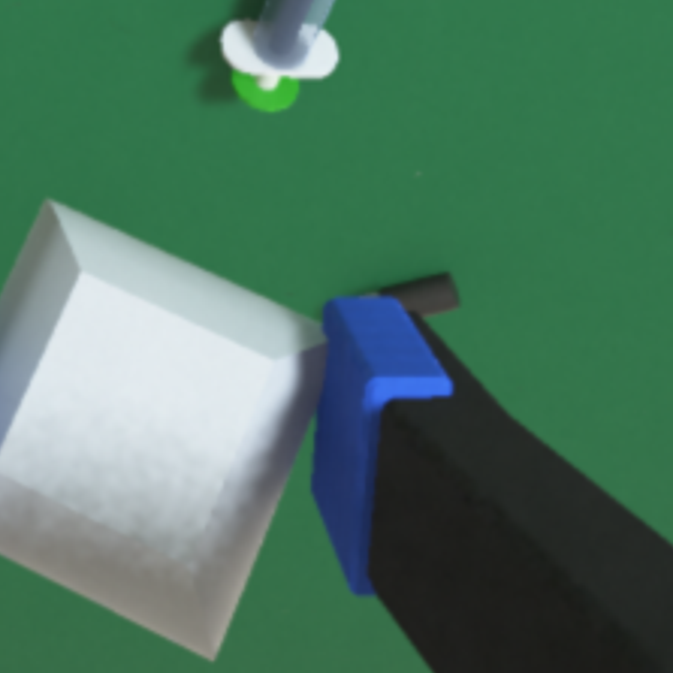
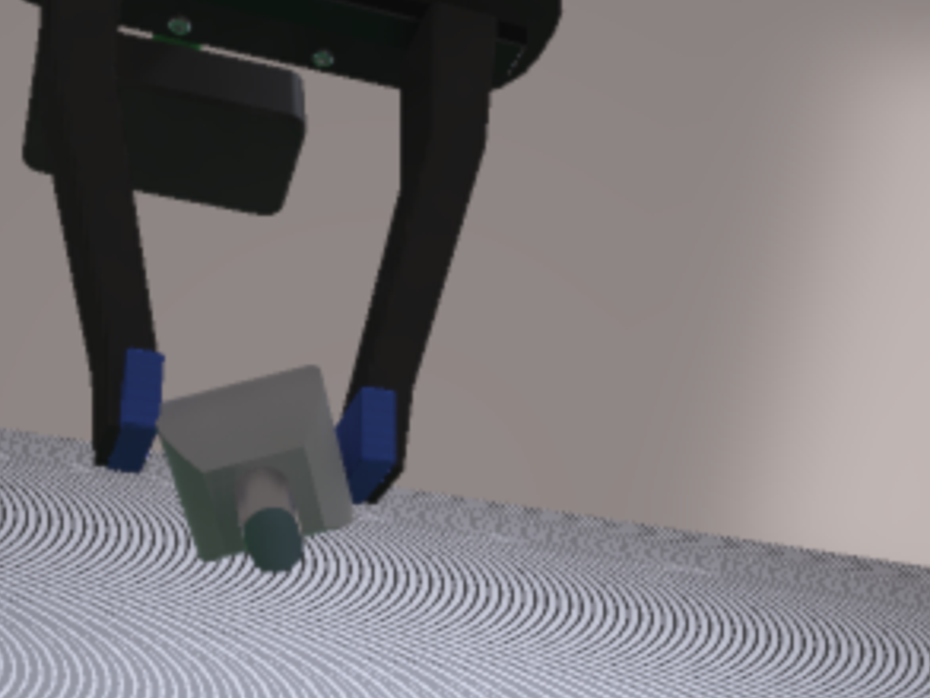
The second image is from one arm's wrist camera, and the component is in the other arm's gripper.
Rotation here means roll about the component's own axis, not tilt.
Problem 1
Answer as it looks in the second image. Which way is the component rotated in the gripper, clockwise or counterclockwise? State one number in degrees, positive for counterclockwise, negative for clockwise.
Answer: 26

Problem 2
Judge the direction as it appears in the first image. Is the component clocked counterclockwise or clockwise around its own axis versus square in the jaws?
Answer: Clockwise

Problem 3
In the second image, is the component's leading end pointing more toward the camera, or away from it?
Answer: Toward

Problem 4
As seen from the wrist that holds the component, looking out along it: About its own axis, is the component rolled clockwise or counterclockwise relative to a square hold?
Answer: Clockwise
